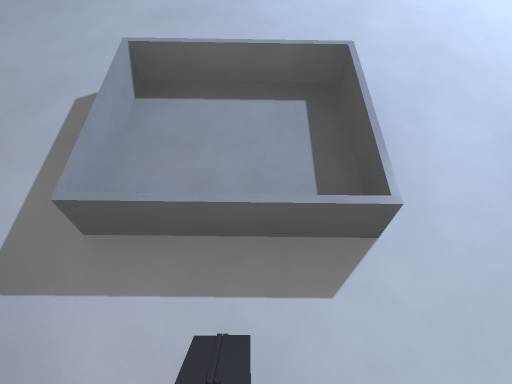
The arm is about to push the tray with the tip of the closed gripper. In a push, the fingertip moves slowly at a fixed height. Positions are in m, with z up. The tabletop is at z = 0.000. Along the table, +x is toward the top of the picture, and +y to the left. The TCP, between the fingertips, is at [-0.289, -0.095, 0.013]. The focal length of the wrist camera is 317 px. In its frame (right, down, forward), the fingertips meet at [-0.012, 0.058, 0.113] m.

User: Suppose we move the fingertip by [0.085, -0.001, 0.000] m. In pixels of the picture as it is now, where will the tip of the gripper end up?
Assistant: [234, 167]

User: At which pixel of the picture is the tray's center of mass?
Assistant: [235, 133]

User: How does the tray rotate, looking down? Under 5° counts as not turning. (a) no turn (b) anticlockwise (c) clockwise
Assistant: a
